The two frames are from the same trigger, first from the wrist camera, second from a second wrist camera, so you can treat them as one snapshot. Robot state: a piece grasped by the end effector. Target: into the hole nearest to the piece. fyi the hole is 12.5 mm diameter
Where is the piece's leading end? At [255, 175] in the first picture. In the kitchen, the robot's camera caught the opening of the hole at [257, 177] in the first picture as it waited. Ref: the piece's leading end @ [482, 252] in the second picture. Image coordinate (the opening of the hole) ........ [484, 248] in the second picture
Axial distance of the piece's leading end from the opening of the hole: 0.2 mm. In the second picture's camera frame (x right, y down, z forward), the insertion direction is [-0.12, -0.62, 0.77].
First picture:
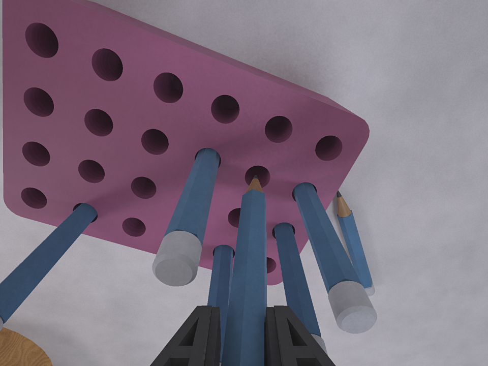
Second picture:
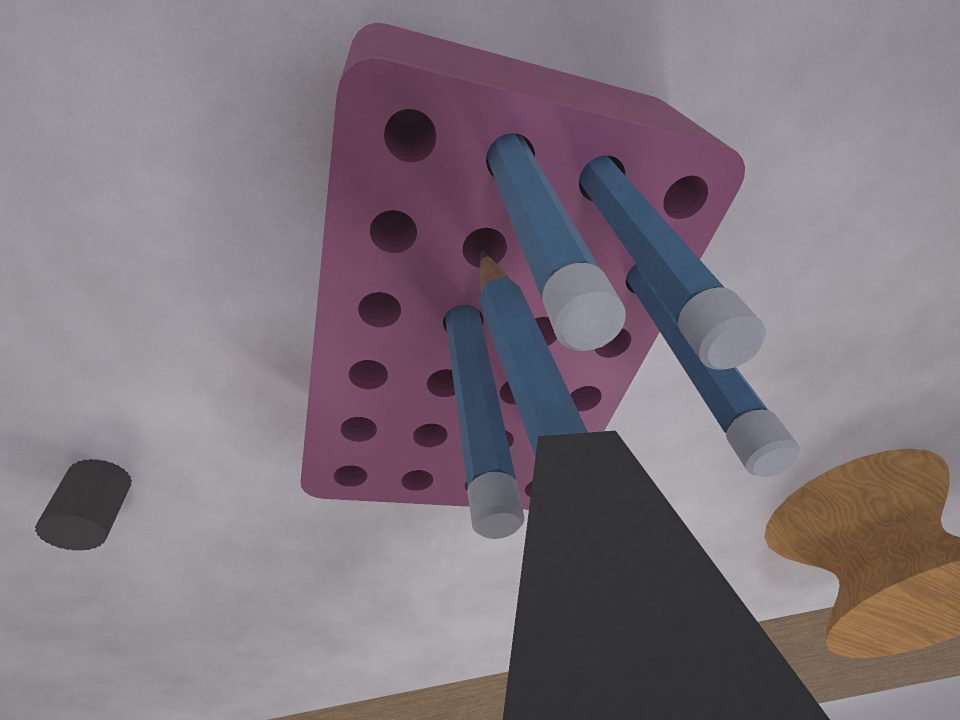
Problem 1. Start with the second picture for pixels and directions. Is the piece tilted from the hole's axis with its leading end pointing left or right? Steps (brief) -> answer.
Leading end at [482, 252]
50 mm back along its center line: [533, 375]
If it were straight, that would be at [513, 367]
The difference has a component of 17.5 px right
At about 4.77 px/mm, that's 17.5 / 4.77 = 3.7 mm
Its back end leans asin(3.7 / 50) = 4° that way, so its leading end points left
Answer: Left

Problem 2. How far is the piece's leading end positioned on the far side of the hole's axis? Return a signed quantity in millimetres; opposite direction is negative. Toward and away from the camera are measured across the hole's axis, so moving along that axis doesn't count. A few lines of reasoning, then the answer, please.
The second picture: leading end at [482, 252], hole at [484, 248]
The first picture: leading end at [255, 175], hole at [257, 177]
Let g be the gap along the axis, d the offset away from the second picture's camera, and s the offset to the right in the second picture
s ≈ -0.9 mm
In the second picture it looks 0.8 mm out along the axis: 0.48 g + 0.88 d + 0.01 s = 0.8
In the first picture it looks -0.8 mm across the axis (right is positive): -1.0 d + 0.02 s = -0.8
Solving: g = 0.3 mm, d = 0.8 mm
Answer: 0.8

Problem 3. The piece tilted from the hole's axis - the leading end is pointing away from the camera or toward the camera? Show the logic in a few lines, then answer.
If it were straight, the piece would be seen about 29° from end-on
It's seen about 34° from end-on
Its back end leans 34 - 29 = 5° away from the camera, so its leading end points toward the camera
Answer: Toward

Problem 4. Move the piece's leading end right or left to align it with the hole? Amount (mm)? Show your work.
Leading end at [482, 252], hole at [484, 248]
Gap along the axis ≈ 0.2 mm
Pushed straight in, it lands at [482, 251]
Its miss has a component of 3.4 px left
Scale that way ≈ 3.6 px/mm
Offset = 3.4 / 3.6 = 0.9 mm
Answer: 0.9 mm right

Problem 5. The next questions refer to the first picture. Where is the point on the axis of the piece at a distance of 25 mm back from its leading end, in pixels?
[253, 206]

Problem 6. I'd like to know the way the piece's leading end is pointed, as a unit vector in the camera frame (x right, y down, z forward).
[0.07, -0.51, 0.86]

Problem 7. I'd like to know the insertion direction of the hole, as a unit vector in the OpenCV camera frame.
[0.00, -0.44, 0.90]

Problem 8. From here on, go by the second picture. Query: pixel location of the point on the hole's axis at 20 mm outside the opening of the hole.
[495, 286]

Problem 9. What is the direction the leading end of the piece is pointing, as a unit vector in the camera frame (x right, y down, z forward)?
[-0.21, -0.66, 0.72]

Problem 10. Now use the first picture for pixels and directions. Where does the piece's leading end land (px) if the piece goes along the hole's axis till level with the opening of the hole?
[255, 175]

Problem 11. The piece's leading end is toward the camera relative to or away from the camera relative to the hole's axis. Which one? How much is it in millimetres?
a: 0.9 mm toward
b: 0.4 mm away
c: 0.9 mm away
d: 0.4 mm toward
a
